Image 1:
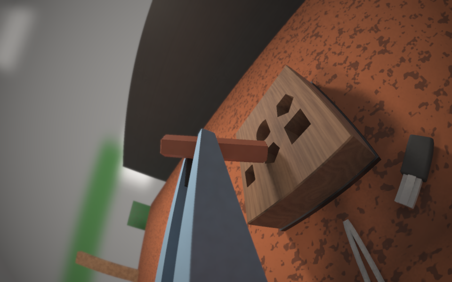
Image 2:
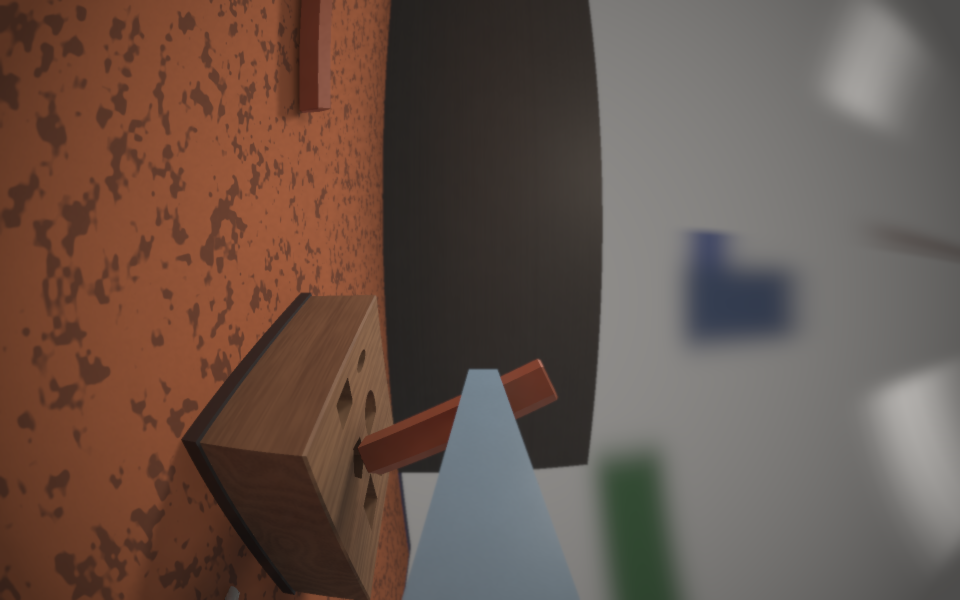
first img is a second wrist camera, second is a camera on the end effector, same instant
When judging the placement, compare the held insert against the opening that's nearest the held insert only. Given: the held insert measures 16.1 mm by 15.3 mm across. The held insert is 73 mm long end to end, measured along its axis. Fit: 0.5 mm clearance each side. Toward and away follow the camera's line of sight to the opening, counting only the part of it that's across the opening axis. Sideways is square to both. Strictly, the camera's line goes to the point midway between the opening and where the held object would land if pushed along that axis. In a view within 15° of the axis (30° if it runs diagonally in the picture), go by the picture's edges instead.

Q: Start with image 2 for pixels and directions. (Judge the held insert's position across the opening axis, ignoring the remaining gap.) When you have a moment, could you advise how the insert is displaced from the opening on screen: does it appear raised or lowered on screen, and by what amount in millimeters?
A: Raised, 0.9 mm

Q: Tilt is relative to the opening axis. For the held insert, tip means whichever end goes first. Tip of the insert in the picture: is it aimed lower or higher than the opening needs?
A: lower

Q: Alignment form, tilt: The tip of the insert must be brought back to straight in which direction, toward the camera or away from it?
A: The tip must be brought back 17° toward the camera.

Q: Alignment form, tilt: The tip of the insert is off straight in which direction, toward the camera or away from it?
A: The tip is off straight by 17° away from the camera.

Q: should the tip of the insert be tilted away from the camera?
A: no
